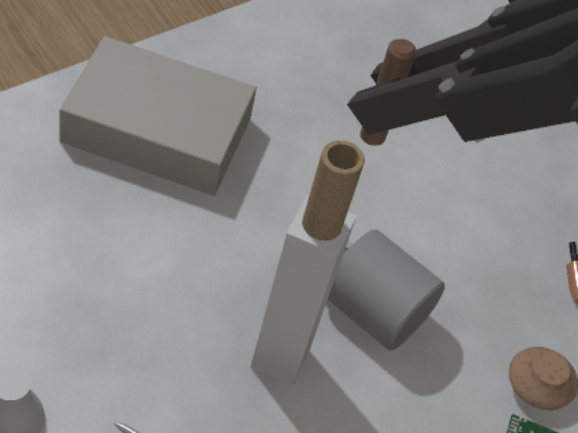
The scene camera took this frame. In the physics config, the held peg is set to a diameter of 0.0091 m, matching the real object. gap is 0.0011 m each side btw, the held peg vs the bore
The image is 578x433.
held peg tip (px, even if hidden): (372, 138)
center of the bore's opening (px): (343, 156)
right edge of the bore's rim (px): (358, 161)
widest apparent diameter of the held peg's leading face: 19 px
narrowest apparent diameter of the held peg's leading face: 14 px
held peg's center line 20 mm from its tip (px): (385, 99)
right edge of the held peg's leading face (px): (381, 140)
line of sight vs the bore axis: 41°
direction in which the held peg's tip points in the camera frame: [-0.09, 0.58, 0.81]
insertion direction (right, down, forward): [-0.08, 0.58, 0.81]
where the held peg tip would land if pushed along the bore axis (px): (366, 154)

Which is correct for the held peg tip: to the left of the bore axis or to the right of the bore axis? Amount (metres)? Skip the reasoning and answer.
right, 0.0076 m

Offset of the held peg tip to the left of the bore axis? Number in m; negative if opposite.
-0.0076

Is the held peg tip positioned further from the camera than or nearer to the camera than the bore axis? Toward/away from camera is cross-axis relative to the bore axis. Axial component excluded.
further

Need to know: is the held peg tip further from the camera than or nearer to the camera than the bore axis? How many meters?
further, 0.0042 m
